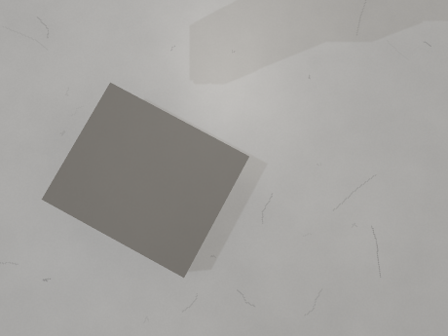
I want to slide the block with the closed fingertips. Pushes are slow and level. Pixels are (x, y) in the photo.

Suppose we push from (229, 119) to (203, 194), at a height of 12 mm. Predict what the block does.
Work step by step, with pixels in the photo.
In the photo, it goes mostly down.
The center of mass is at (150, 183).
The push's line passes right of the center of mass.
Pushing down, right of the center of mass, turns it clockwise.
Answer: It slides, and turns clockwise by about 35° (seen from above).
